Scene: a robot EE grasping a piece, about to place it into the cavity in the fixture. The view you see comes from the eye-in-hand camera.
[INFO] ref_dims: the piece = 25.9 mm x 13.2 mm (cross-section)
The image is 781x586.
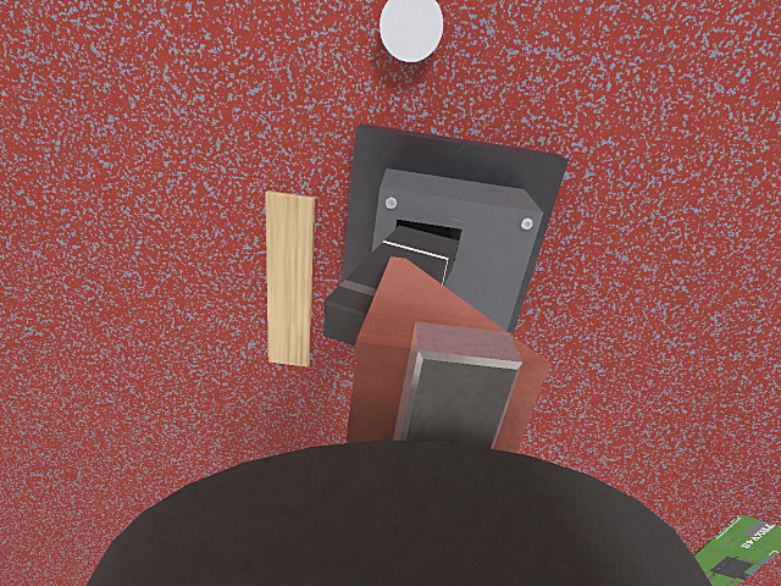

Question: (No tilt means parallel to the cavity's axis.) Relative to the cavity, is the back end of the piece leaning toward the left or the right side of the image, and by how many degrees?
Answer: Toward the left side, 16.6 degrees

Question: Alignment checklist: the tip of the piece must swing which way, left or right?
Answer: left

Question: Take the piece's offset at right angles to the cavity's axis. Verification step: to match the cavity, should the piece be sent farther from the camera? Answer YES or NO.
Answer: NO

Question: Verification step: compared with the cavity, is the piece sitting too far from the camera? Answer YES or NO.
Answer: YES

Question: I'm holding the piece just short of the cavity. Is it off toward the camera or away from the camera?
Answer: It's off away from the camera.
